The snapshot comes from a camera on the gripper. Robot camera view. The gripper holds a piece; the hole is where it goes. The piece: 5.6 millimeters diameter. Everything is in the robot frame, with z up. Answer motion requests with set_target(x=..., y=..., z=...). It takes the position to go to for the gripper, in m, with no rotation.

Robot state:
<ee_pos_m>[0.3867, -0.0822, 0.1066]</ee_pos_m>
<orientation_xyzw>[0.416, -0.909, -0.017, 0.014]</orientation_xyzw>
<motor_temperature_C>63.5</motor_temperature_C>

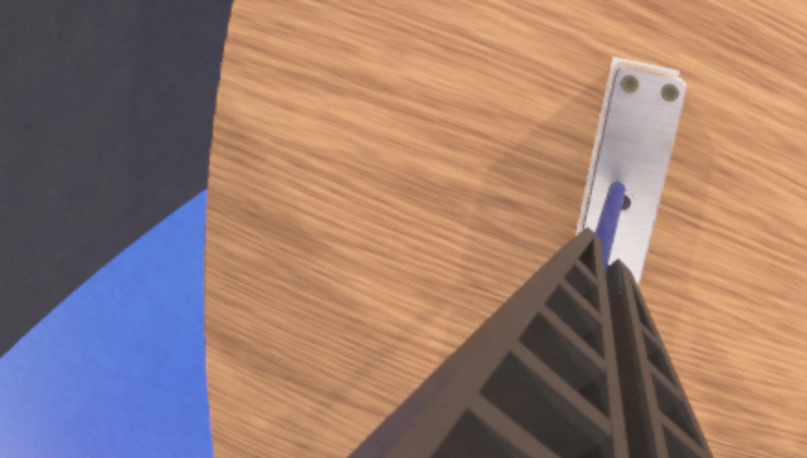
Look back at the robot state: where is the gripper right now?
[0.3867, -0.0822, 0.1066]
